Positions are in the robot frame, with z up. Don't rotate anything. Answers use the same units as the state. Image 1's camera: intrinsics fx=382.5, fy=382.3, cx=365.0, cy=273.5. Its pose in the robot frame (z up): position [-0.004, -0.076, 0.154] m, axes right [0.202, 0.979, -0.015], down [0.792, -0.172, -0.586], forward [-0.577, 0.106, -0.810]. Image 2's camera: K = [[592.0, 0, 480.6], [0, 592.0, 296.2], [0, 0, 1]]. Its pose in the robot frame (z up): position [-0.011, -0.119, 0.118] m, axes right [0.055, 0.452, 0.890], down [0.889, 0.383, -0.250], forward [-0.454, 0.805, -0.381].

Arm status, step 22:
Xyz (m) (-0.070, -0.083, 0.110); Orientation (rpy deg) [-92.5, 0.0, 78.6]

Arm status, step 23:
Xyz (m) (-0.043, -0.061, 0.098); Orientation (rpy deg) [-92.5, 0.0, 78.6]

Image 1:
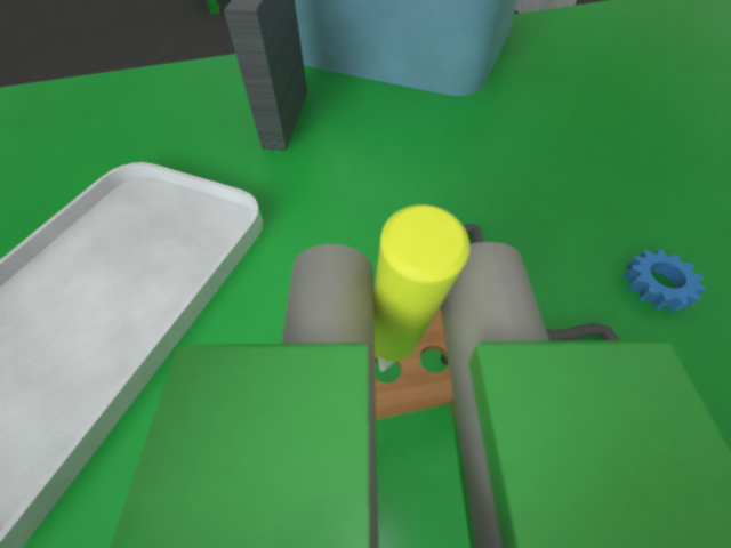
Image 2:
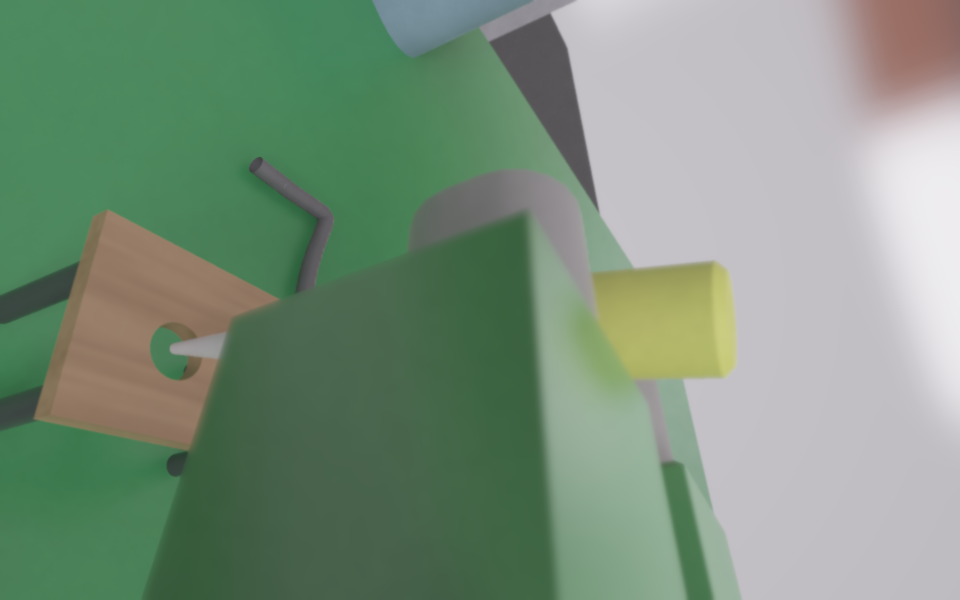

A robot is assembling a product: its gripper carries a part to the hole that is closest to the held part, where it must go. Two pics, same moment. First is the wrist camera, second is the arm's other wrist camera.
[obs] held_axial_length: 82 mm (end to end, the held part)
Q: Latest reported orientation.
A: [-92.5, 0.0, 78.6]

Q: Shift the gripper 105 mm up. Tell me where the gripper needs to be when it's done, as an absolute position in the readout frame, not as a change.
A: (-0.043, -0.061, 0.203)

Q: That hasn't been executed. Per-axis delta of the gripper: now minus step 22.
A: (0.027, 0.022, -0.012)

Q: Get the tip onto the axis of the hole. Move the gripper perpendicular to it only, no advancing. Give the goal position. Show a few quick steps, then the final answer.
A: Now at (-0.043, -0.061, 0.098)
Move by (0.000, 0.001, 0.000)
x: -0.043 + 0.000 = -0.043
y: -0.061 + 0.001 = -0.060
z: 0.098 + 0.000 = 0.098
Answer: (-0.043, -0.060, 0.098)
